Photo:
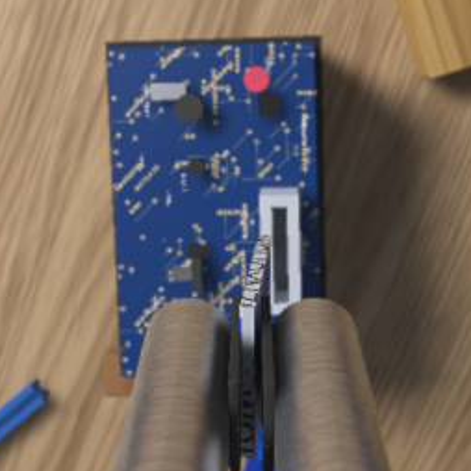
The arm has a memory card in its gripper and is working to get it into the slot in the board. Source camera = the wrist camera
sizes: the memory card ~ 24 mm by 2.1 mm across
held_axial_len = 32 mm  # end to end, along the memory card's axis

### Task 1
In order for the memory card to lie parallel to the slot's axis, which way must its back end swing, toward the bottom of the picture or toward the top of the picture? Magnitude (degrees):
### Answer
7° up
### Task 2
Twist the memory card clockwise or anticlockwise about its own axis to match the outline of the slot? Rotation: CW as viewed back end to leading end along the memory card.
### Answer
anticlockwise
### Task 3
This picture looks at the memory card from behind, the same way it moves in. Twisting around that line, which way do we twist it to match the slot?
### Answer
Counterclockwise.
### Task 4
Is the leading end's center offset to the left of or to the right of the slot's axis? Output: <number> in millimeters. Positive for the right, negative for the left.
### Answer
-3
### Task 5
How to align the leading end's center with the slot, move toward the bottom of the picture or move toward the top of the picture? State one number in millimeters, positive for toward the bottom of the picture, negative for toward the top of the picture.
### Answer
+7
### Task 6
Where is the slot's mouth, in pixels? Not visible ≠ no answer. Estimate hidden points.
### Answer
(280, 255)
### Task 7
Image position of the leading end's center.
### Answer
(264, 295)
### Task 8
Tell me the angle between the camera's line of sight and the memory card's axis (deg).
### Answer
23
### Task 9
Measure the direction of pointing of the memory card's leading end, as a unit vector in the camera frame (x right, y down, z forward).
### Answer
[0.09, -0.21, 0.97]
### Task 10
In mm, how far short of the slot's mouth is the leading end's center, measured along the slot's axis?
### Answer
Can't tell exactly when looking along the axis: about 43 to 64 mm. A look from the side would help.
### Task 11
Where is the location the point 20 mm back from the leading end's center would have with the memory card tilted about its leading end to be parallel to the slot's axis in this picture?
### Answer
(261, 331)
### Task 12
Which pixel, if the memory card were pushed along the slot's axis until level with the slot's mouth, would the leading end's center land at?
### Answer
(270, 231)
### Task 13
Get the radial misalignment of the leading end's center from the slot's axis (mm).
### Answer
7
